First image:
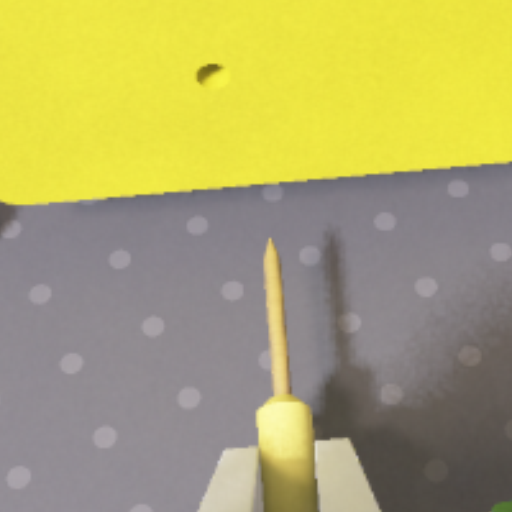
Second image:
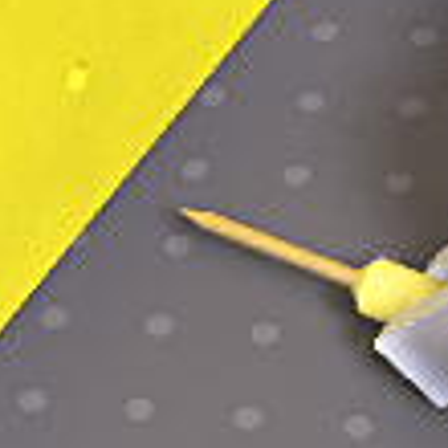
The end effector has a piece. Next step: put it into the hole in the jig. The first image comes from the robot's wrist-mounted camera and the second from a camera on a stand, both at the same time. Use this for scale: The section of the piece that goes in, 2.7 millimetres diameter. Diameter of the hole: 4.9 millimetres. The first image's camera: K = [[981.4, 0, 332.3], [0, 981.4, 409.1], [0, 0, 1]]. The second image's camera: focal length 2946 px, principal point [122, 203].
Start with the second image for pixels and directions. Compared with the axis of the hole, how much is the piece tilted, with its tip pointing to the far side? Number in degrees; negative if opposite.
0
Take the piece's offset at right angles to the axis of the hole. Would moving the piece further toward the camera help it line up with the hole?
Yes
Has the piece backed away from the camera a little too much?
Yes
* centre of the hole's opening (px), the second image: [77, 78]
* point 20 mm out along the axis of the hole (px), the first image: [220, 197]
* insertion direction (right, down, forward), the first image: [-0.09, -0.92, 0.38]
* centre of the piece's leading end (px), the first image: [270, 238]
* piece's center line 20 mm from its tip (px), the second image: [307, 260]
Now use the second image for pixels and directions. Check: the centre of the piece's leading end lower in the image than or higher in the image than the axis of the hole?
lower
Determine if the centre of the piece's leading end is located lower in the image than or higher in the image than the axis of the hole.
lower
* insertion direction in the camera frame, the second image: [-0.84, -0.33, 0.43]
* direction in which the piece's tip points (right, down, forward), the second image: [-0.84, -0.33, 0.43]
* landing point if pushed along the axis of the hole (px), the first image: [265, 184]
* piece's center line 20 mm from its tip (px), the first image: [279, 351]
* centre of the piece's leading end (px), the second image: [182, 210]
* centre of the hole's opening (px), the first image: [213, 76]
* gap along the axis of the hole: 10.3 mm
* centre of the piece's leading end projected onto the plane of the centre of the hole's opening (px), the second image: [119, 186]
